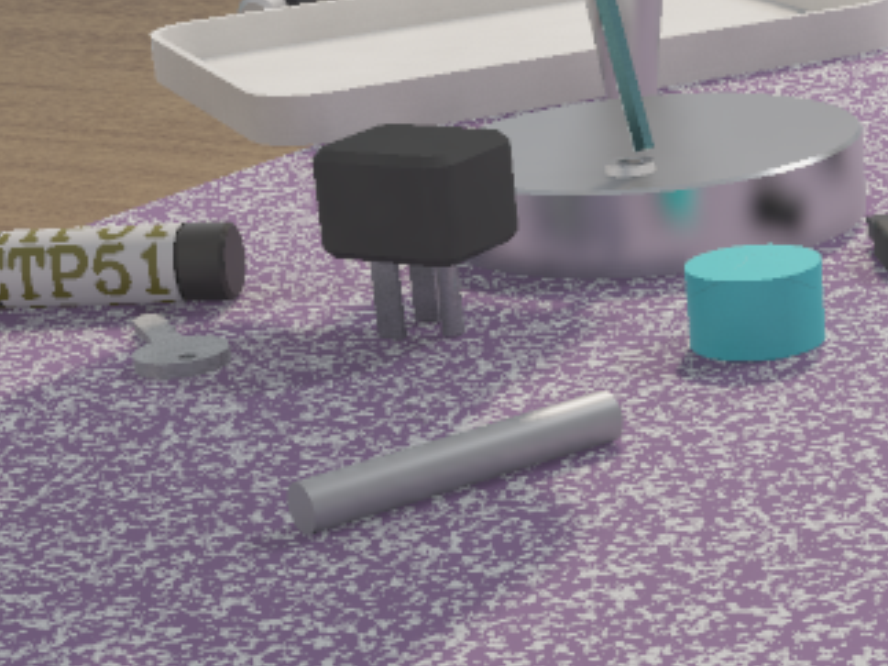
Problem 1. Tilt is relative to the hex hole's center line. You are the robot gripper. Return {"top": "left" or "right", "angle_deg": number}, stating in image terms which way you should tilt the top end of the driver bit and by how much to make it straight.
{"top": "right", "angle_deg": 10}
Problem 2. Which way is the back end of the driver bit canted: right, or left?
It's canted left.
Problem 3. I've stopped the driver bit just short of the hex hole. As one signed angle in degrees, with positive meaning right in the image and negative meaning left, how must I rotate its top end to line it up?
10°
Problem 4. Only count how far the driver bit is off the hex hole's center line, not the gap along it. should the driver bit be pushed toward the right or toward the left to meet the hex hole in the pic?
toward the left
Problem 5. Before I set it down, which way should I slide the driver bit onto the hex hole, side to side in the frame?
Left
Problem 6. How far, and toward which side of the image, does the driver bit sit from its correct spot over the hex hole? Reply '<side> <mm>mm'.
right 3.4mm
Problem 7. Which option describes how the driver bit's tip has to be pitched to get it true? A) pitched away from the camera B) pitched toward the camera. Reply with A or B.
A
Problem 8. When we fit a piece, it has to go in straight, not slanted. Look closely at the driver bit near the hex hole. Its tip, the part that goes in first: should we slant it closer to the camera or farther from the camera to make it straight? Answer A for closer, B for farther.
B
